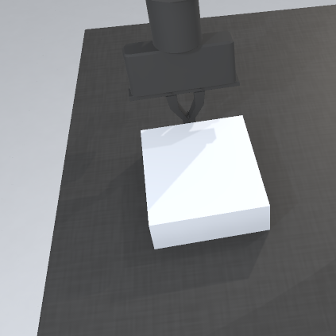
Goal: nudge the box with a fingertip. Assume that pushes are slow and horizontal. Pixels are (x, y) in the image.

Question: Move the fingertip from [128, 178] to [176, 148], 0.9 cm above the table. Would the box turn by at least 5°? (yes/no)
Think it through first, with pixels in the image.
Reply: In the image, it goes mostly right.
The center of mass is at [201, 177]. Projected to the push's height, it's at [202, 182].
The push's line passes above the center of mass.
Pushing right, above the center of mass, turns it clockwise.
Answer: yes
